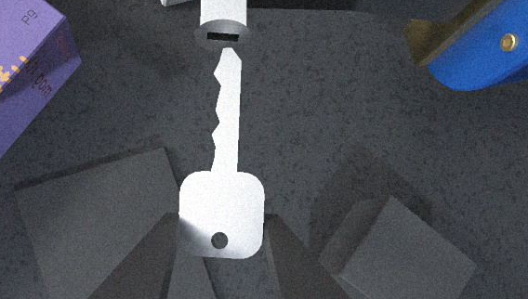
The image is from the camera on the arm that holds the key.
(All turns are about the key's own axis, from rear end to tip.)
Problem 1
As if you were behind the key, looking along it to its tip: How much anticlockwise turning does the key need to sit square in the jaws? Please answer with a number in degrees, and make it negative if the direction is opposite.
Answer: -10
